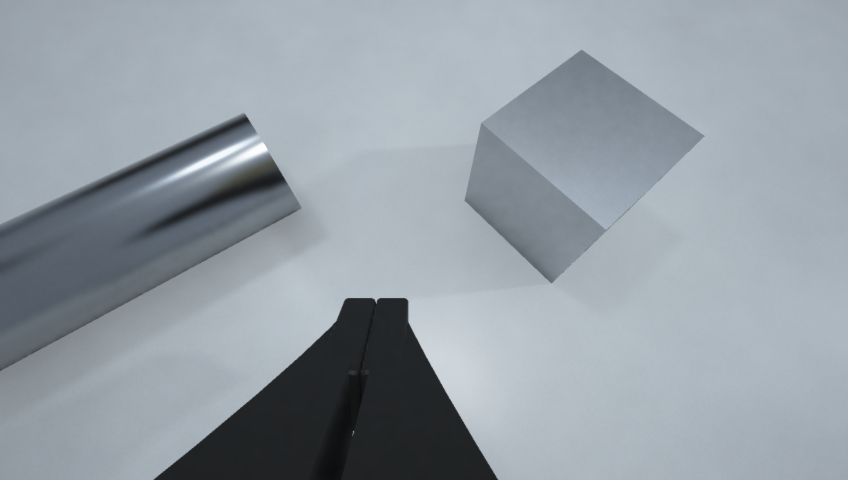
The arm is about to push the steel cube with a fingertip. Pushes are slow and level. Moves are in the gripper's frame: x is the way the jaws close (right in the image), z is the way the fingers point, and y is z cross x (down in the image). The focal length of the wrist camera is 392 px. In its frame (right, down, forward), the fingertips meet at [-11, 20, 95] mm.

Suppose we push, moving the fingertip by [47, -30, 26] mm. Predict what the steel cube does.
It slides along with almost no turn.

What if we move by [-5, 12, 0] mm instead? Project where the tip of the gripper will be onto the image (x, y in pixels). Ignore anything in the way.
[358, 363]

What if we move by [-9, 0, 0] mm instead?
[338, 321]
